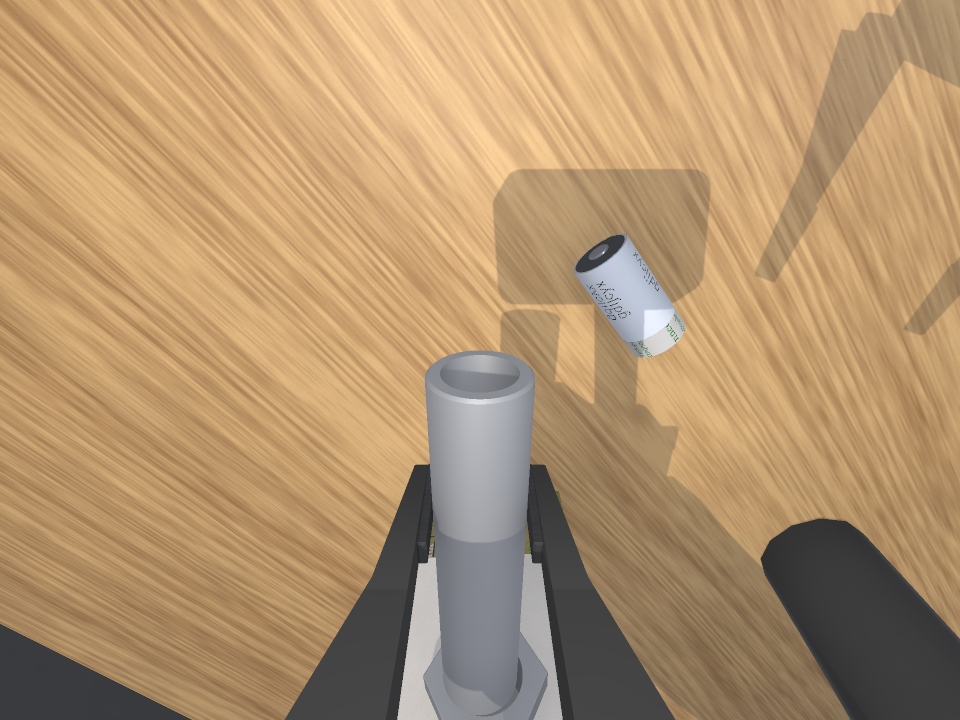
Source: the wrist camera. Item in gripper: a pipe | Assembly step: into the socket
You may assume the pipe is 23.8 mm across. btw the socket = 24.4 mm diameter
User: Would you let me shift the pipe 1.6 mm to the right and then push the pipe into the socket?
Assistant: Not yet. Tilt the pipe's tail end 3 deg to the left, pivoting on its tip. Then make that move, and guide it straight in.
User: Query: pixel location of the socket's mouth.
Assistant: [485, 673]
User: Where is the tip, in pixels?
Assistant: [480, 673]
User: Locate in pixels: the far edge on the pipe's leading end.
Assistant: [476, 636]
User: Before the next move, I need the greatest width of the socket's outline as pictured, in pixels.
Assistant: 81
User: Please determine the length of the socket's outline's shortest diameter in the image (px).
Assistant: 75
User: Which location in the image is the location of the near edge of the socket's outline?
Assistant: [489, 716]
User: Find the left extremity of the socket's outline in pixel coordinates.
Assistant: [447, 678]
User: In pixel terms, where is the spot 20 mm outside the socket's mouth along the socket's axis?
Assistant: [481, 634]
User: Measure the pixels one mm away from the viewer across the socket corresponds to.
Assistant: 3.3
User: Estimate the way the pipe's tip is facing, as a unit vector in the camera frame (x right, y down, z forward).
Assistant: [0.00, 0.90, 0.44]
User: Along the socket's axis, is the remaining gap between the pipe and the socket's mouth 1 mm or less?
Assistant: Yes
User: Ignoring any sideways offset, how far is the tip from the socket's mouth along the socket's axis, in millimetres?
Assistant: 0.8 mm
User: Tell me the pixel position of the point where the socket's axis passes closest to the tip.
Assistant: [484, 671]
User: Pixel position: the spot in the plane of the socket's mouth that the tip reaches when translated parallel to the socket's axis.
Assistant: [480, 674]
